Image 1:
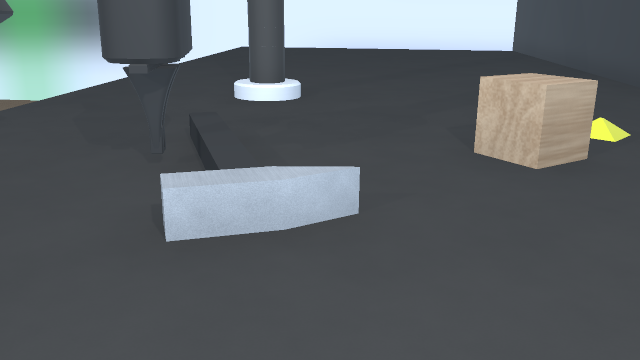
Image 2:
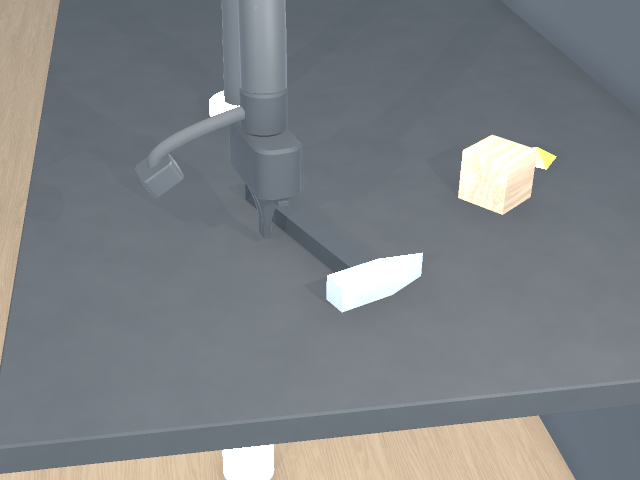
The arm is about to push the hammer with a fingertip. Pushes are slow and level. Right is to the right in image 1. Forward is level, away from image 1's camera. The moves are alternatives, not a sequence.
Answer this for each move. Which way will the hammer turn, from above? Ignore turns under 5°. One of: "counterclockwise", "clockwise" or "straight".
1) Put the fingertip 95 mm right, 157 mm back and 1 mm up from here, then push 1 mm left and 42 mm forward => counterclockwise
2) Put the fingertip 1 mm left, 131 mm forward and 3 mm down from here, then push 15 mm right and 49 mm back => straight
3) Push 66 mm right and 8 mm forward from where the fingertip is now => clockwise
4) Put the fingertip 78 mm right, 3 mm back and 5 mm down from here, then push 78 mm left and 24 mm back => counterclockwise
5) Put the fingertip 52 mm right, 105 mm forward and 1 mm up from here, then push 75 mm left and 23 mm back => counterclockwise
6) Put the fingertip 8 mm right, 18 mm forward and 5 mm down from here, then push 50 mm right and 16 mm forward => clockwise
